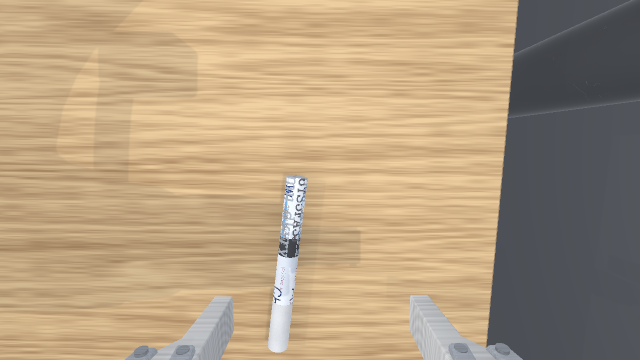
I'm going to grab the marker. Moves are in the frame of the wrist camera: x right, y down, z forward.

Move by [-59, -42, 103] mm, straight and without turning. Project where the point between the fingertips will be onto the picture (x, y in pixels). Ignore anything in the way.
[253, 210]

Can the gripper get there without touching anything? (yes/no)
no
